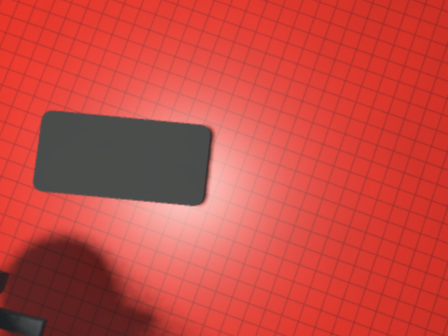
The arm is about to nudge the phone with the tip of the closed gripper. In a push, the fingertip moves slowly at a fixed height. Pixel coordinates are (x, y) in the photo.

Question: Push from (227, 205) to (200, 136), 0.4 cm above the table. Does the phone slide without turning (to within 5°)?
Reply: No
